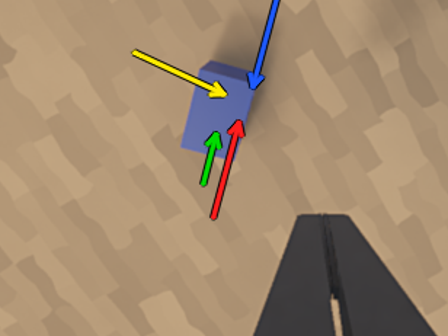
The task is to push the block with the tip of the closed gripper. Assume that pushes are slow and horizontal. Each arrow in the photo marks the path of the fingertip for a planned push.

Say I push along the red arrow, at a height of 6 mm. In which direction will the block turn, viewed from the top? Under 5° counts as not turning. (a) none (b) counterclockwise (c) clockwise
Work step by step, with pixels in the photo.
The push goes from (213, 217) to (238, 122).
In the photo, it goes mostly up.
The center of mass is at (221, 108). Projected to the push's height, it's at (224, 104).
The push's line passes right of the center of mass.
Pushing up, right of the center of mass, turns it counterclockwise.
Answer: b
